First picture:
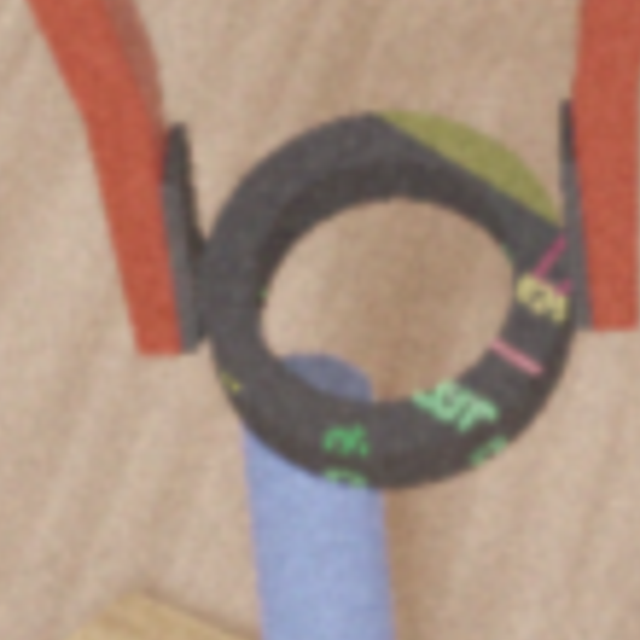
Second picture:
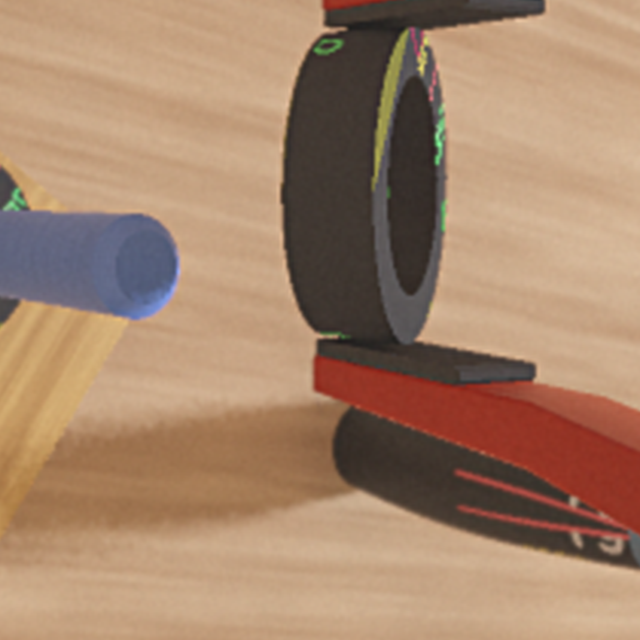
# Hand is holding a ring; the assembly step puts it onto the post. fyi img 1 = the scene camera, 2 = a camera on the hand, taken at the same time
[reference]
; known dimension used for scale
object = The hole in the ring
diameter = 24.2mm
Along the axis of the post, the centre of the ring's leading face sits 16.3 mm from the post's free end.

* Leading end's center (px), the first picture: [393, 319]
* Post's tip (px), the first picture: [303, 379]
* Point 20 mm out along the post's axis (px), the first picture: [286, 209]
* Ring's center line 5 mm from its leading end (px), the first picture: [387, 296]
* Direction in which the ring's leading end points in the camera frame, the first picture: [0.08, 0.54, 0.84]
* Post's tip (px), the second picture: [146, 267]
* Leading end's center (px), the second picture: [329, 183]
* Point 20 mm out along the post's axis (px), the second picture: [261, 279]
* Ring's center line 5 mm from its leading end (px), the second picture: [375, 184]
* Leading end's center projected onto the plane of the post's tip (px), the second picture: [231, 184]
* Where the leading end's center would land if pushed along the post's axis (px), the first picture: [405, 458]
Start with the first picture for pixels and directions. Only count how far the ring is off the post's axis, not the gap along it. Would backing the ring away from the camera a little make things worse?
No
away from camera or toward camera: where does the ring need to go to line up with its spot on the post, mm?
away from camera, 14.1 mm
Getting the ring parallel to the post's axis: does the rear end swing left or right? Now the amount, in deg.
Right, 4°
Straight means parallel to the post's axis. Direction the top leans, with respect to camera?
Toward the camera.
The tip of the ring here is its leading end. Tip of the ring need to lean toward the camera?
Yes
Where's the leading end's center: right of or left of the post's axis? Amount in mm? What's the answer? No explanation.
Right, 9.0 mm
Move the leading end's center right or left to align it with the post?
Left
